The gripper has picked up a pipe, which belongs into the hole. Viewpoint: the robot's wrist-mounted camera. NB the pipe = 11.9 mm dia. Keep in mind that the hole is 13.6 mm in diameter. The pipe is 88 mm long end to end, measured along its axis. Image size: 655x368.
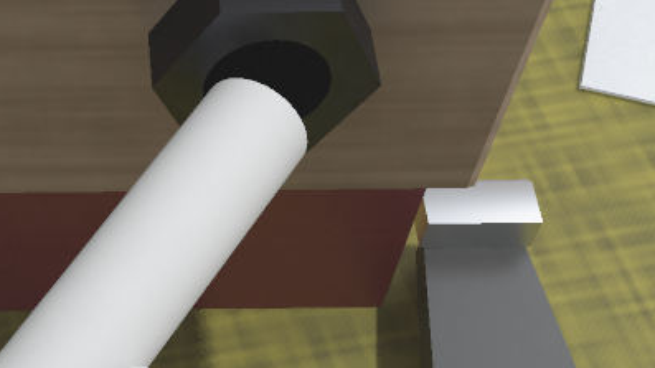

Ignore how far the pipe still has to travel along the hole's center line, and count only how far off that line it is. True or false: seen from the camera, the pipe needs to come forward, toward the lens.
False
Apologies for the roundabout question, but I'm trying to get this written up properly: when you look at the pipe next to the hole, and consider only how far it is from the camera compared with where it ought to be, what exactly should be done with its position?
Move it farther from the camera
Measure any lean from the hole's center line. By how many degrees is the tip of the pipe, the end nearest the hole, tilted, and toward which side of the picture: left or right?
34° to the right
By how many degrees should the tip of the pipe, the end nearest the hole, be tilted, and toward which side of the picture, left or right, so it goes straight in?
34° to the left
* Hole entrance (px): (266, 86)
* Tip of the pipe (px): (255, 124)
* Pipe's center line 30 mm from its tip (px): (100, 327)
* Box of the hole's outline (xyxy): [202, 40, 331, 129]
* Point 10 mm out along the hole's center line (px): (276, 158)
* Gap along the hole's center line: 5.8 mm
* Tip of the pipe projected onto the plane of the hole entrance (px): (250, 83)
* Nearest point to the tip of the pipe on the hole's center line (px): (272, 127)
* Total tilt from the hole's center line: 35 degrees
